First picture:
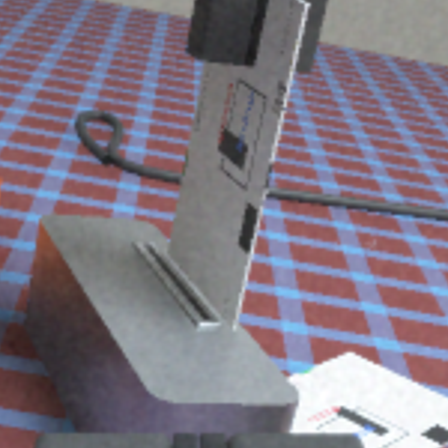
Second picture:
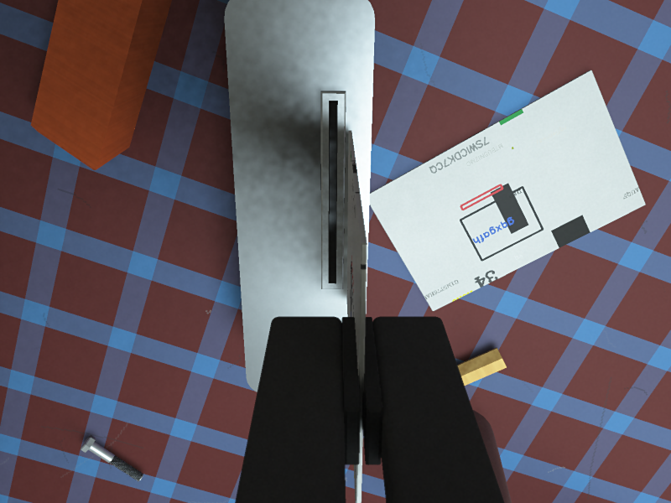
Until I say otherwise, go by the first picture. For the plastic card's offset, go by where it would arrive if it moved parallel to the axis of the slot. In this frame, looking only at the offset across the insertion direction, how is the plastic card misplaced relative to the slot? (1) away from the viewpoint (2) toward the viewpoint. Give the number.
2
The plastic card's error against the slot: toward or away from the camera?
Toward
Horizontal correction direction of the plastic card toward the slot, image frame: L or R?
L
